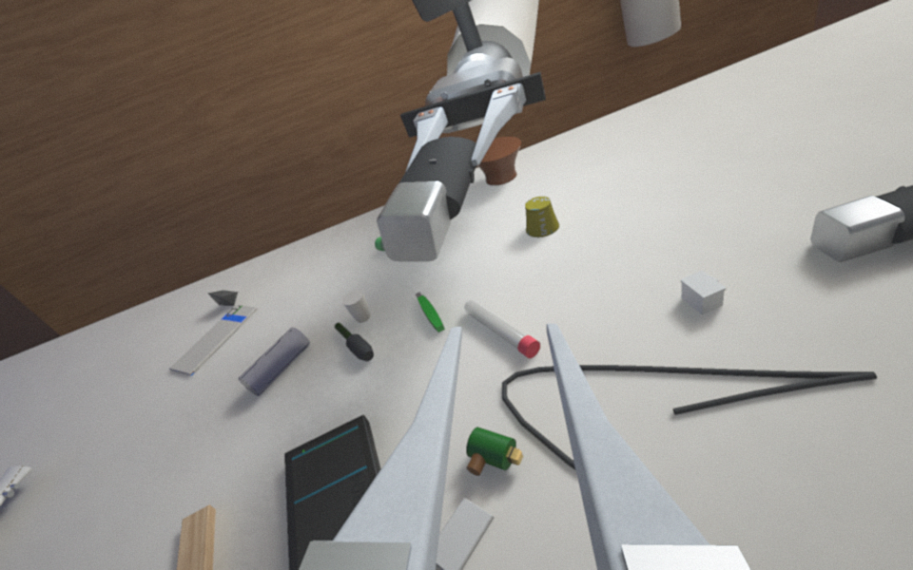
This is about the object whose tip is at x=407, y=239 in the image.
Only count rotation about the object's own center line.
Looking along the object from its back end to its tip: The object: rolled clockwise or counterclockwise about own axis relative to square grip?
Counterclockwise
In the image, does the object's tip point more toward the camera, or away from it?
Toward
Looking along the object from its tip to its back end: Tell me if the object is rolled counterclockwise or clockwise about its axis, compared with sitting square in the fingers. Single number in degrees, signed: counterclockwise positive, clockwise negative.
-11
